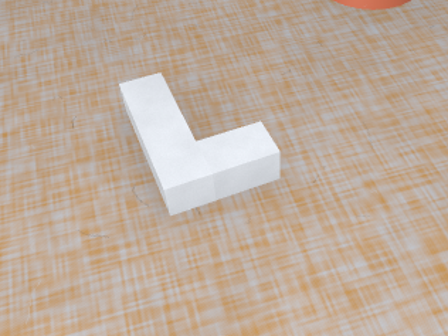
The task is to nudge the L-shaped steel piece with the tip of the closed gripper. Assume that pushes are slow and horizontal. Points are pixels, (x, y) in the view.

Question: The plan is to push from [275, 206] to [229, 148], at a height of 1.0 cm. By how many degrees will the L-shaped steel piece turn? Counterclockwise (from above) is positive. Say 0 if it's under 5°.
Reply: 20
